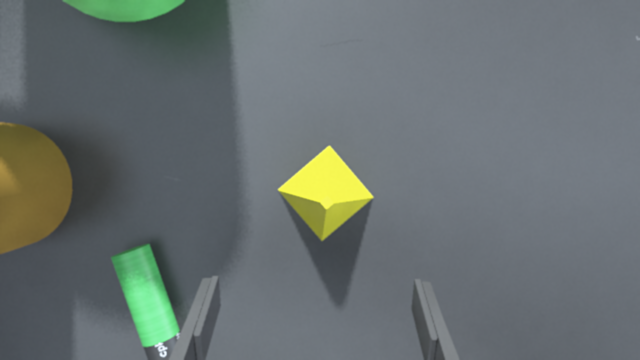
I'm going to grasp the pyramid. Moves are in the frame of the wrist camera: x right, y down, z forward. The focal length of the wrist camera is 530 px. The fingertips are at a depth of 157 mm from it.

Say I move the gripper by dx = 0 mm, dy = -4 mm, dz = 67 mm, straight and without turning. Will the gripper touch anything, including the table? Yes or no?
No
